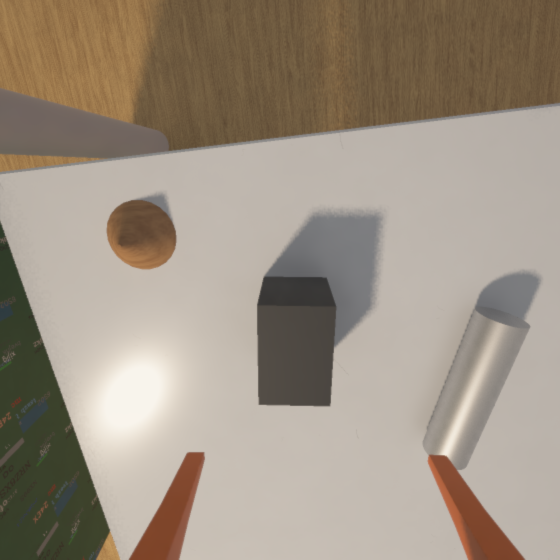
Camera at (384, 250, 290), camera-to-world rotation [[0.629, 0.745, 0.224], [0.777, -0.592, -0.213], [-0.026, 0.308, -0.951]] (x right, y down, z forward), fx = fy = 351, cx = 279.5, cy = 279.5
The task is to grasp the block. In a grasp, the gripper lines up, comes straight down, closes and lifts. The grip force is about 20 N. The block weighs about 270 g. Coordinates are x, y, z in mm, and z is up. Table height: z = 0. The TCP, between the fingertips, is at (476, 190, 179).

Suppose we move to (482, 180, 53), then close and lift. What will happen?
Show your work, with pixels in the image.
Open fingertips: (238, 334) and (356, 335)
Their height above the table: 53 mm
Way in: clear.
The fingers overlap it by 13 mm from their tips.
Width at the pads: 54 mm
Once gripped, the pads press on it head-on.
Weight: about 270 g
Center of mass: (294, 337), 12 mm horizontally from the middle of where it's gripped
The pads can hold that.
Answer: It's held firmly, and lifts cleanly.
